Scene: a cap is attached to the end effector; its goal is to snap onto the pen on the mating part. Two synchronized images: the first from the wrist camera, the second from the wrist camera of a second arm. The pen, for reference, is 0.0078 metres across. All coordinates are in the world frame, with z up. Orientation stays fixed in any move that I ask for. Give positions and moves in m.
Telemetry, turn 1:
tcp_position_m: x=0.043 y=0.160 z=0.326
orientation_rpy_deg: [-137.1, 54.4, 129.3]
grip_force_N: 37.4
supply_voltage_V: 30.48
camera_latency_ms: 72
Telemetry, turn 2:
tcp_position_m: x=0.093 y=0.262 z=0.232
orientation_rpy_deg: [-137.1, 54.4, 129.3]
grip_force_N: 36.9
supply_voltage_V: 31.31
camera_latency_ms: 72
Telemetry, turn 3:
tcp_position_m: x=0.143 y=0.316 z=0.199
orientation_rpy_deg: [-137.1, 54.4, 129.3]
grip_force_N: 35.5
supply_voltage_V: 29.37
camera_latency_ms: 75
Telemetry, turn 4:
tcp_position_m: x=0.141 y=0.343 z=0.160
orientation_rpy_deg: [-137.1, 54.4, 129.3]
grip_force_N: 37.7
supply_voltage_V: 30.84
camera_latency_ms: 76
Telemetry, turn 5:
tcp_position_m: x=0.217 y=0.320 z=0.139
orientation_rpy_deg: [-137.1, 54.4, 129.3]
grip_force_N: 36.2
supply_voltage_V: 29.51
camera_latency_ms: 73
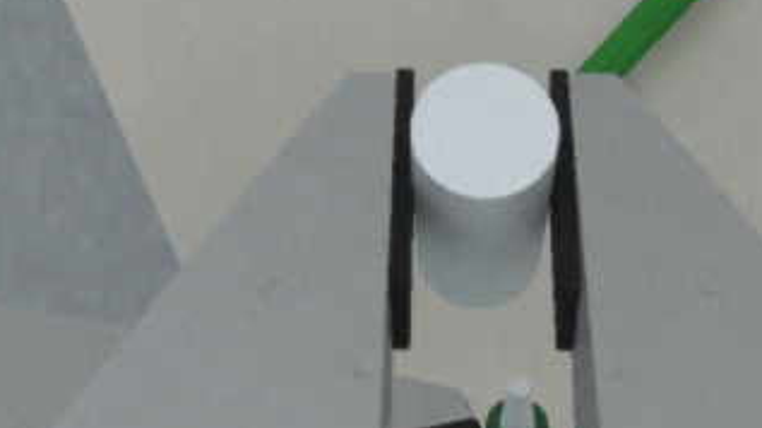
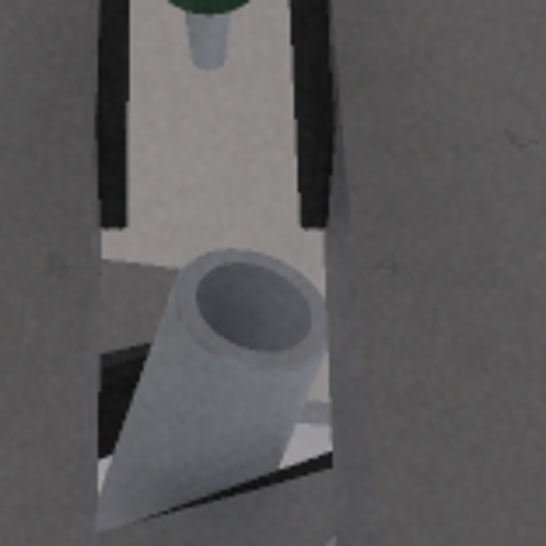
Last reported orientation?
[-137.1, 54.4, 129.3]

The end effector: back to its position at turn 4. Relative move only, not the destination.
x=-0.076 y=0.023 z=0.021
